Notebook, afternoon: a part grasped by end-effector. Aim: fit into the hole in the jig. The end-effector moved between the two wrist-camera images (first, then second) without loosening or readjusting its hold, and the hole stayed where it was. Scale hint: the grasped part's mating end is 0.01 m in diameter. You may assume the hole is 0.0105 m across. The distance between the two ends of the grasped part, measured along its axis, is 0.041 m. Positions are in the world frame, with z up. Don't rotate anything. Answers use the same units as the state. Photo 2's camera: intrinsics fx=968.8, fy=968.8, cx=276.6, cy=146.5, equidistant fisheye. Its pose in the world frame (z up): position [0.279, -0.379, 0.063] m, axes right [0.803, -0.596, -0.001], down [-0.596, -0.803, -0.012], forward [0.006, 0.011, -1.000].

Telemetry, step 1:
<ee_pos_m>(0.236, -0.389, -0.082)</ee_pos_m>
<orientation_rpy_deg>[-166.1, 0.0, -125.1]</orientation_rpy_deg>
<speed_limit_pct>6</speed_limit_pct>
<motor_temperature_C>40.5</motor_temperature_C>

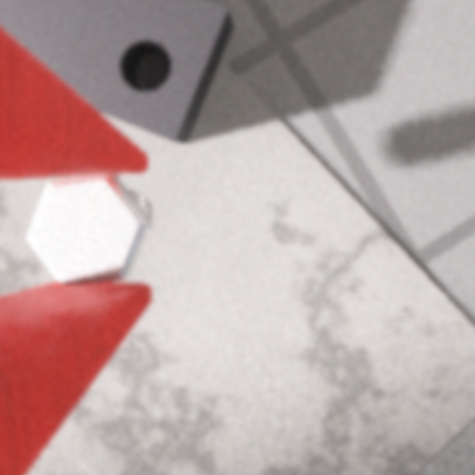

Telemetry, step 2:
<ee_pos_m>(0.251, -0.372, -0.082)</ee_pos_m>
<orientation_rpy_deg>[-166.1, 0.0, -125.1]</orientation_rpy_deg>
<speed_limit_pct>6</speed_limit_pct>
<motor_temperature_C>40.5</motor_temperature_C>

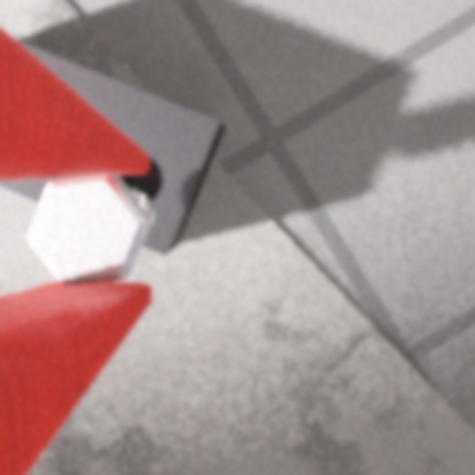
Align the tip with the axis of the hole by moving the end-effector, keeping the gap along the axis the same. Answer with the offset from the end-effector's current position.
(0.004, 0.005, 0.000)

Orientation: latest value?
[-166.1, 0.0, -125.1]

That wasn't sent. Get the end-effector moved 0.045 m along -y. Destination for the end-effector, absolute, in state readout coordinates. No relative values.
(0.251, -0.417, -0.082)

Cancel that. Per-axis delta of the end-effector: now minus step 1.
(0.015, 0.017, 0.000)
